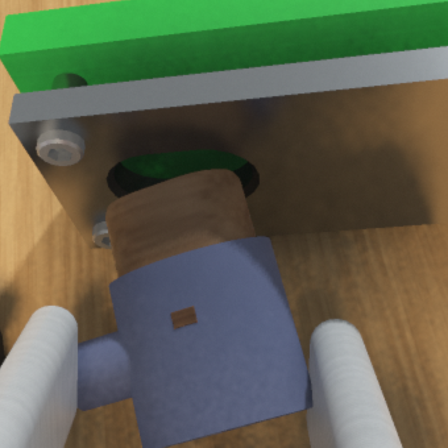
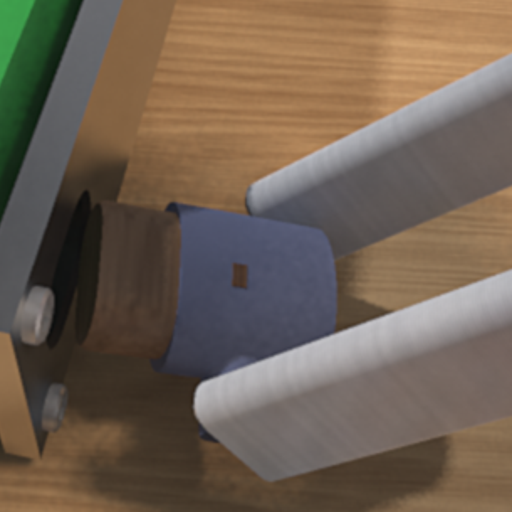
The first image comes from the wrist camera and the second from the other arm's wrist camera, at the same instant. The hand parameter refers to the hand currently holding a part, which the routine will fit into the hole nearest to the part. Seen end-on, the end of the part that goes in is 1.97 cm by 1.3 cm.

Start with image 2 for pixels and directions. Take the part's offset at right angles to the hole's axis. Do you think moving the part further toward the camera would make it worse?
Yes
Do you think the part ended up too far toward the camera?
Yes
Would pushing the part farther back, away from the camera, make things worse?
No
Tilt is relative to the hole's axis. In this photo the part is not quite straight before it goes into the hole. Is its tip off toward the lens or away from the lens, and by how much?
Toward the lens, 21°
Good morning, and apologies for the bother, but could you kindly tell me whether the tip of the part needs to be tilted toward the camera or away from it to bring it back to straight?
Away
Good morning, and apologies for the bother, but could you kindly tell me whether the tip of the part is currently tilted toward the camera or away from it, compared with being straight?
Toward
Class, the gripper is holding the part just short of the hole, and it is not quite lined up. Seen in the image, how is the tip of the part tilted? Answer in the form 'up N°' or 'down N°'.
down 2°
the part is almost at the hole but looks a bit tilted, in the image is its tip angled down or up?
its tip is angled down.
